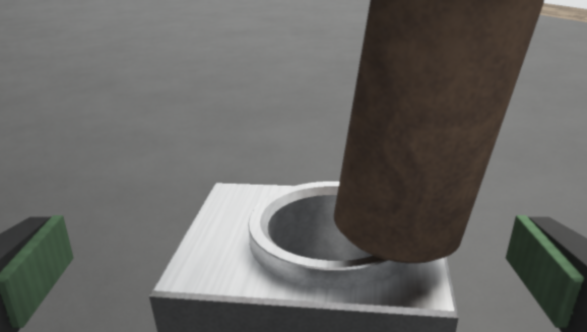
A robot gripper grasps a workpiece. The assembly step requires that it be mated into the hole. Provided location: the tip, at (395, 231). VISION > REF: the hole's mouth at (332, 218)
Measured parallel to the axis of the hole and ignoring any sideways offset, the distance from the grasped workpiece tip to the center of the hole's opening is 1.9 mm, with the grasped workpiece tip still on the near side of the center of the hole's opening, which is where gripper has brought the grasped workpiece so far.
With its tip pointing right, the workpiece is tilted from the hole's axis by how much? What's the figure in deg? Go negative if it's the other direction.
-7

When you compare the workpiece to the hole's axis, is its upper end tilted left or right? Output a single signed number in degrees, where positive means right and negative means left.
7

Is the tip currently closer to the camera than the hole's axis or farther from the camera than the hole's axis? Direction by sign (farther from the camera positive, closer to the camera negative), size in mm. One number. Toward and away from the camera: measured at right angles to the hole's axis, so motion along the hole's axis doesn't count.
-7.8
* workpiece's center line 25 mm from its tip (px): (419, 136)
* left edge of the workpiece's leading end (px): (340, 222)
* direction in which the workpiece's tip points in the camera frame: [-0.10, 0.83, 0.55]
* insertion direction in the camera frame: [0.03, 0.84, 0.55]
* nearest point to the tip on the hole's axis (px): (332, 212)
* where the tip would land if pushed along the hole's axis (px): (394, 237)
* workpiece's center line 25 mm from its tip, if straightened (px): (404, 135)
